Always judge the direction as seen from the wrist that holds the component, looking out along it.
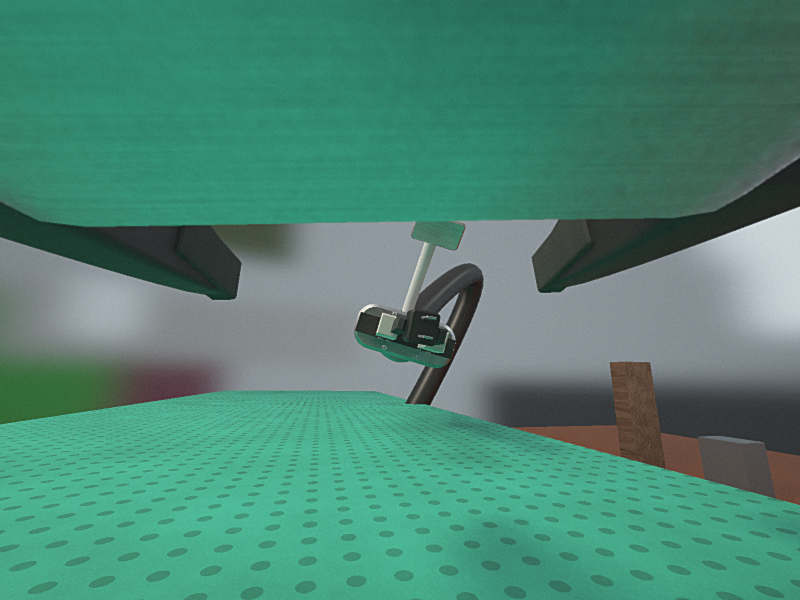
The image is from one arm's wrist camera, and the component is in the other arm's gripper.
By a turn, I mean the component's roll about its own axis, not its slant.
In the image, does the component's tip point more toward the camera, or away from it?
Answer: Toward
